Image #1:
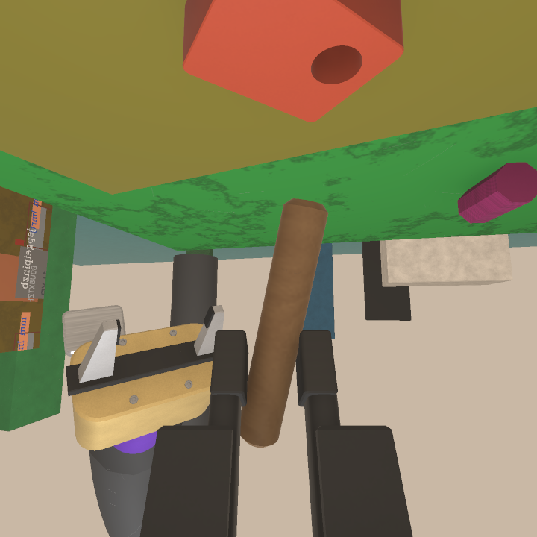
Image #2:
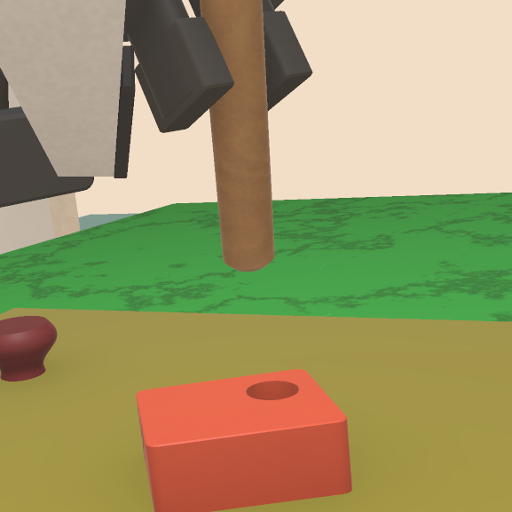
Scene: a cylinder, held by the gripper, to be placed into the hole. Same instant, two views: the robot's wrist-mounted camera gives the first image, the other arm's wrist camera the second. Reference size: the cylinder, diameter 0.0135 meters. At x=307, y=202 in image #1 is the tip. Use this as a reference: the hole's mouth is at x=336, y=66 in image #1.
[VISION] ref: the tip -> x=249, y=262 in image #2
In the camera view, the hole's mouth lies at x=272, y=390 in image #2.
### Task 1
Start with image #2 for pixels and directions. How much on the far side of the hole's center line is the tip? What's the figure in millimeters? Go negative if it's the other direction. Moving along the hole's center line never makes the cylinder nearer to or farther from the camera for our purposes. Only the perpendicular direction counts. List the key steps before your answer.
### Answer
Image #2: tip at x=249, y=262, hole at x=272, y=390
Image #1: tip at x=307, y=202, hole at x=336, y=66
Let g be the gap along the axis, d the offset away from image #2's camera, and s the offset to the right in image #2
s ≈ -2.9 mm
In image #2 it looks 33.8 mm out along the axis: 0.93 g + 0.37 d = 33.8
In image #1 it looks -9.6 mm across the axis (right is positive): 0.84 d + 0.54 s = -9.6
Solving: g = 40.1 mm, d = -9.6 mm
=> -9.6
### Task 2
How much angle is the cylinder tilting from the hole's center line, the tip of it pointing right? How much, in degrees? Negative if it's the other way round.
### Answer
-2
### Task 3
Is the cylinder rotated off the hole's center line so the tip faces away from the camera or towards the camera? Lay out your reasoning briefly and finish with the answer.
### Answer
If it were straight, the cylinder would be seen about 78° from end-on
It's seen about 60° from end-on
Its back end leans 78 - 60 = 18° towards the camera, so its tip points away from the camera
=> Away
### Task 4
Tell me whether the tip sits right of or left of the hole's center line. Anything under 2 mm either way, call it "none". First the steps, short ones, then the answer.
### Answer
Tip at x=249, y=262, hole at x=272, y=390
Gap along the axis ≈ 40.1 mm
Pushed straight in, it lands at x=262, y=403
Its miss has a component of 10.6 px left
Scale that way ≈ 3.63 px/mm
Offset = 10.6 / 3.63 = 2.9 mm
=> Left
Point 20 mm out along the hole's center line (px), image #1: x=338, y=129
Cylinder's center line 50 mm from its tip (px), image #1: x=273, y=361
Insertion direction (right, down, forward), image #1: [0.00, -0.99, 0.14]
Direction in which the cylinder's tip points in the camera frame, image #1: [0.20, -0.97, -0.11]
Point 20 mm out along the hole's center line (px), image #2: x=265, y=323
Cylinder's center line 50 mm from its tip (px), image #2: x=236, y=77
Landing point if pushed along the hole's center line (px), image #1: x=304, y=78
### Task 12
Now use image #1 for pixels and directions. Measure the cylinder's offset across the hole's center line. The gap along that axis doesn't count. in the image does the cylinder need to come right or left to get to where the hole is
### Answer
right
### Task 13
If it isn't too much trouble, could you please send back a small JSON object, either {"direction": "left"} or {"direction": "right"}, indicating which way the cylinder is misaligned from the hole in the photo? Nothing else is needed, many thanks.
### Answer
{"direction": "left"}
